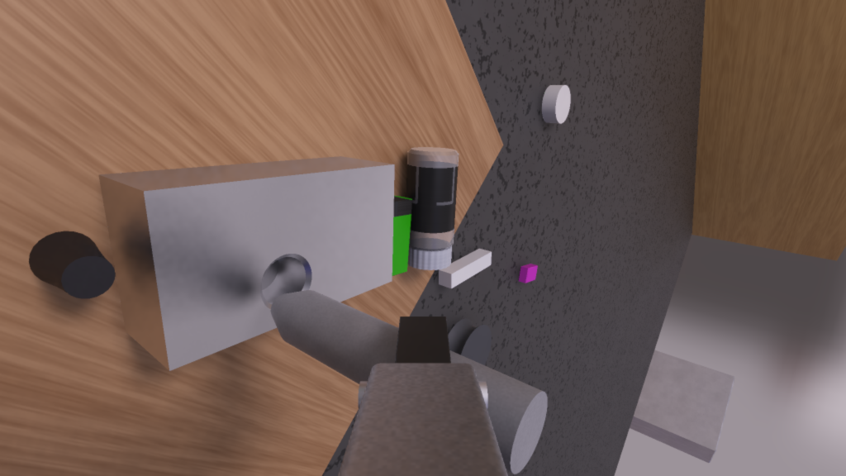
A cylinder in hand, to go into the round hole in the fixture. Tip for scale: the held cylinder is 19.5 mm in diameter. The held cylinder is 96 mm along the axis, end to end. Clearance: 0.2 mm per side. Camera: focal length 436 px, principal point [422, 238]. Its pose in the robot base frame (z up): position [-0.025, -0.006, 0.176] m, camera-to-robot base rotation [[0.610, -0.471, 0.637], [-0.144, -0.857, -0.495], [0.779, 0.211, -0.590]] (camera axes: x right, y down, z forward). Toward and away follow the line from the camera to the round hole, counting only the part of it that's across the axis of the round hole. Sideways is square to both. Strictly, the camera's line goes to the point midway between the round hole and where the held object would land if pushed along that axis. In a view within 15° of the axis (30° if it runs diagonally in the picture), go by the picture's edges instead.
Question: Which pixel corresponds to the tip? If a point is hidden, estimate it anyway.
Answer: [282, 307]

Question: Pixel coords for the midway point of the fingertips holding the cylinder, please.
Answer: [422, 362]

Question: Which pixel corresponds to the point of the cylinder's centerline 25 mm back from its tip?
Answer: [328, 330]

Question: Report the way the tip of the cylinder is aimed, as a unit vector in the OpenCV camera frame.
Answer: [-0.79, -0.21, 0.58]

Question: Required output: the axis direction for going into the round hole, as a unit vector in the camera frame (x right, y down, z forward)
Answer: [-0.78, -0.21, 0.59]

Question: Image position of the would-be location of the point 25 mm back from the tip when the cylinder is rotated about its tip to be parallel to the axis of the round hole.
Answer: [327, 330]

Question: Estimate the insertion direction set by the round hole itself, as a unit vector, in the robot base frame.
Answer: [0.00, 0.00, -1.00]

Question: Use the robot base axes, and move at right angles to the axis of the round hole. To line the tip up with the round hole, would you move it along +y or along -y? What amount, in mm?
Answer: 0.2 mm +y

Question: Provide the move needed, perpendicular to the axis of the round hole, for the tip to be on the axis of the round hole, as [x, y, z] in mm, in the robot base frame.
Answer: [10.4, 0.2, 0.0]

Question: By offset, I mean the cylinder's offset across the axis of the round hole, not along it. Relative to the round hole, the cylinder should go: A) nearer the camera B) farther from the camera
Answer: B

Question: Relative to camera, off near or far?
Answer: Near

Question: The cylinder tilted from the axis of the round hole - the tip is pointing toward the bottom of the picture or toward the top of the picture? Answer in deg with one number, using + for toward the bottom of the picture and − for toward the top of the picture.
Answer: 0

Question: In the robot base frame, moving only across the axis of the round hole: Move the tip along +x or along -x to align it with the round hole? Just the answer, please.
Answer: +x

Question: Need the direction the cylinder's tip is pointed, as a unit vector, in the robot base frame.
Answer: [-0.01, 0.01, -1.00]
